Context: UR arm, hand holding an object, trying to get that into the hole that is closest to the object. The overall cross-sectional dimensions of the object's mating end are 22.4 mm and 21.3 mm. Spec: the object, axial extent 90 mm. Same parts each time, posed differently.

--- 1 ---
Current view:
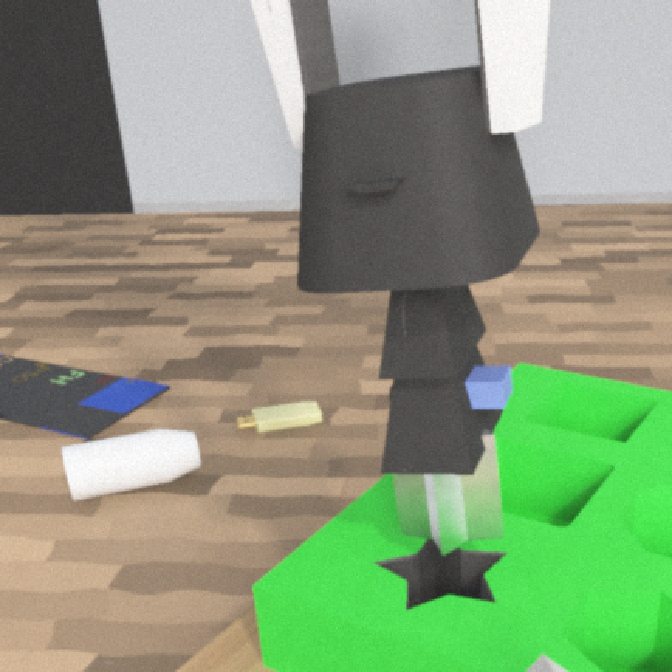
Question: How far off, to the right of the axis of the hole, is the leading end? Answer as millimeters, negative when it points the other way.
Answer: 2.7
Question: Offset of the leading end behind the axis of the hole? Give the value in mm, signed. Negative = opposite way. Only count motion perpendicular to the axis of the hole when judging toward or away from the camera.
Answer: 4.7
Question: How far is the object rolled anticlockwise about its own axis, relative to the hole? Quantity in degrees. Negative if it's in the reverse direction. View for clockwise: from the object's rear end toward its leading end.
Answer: 15
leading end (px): (455, 528)
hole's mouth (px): (443, 570)
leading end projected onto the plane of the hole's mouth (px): (455, 557)
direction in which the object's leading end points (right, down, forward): [0.13, 0.90, 0.42]

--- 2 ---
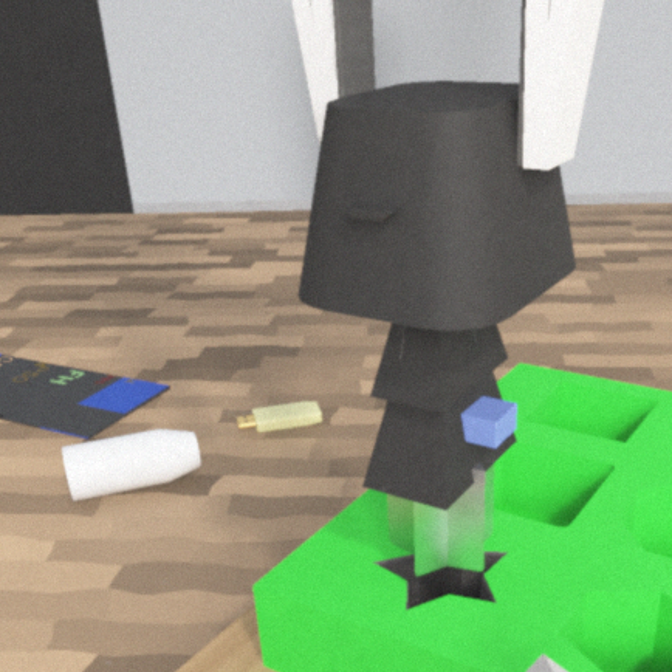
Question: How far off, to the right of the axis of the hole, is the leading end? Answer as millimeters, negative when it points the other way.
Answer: 0.0
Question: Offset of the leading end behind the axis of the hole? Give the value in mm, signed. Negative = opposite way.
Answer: 0.0
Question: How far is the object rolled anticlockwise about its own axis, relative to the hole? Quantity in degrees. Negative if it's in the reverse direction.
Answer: 0
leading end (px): (443, 549)
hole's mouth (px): (443, 570)
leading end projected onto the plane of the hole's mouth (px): (443, 570)
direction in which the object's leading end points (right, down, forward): [0.04, 0.87, 0.49]
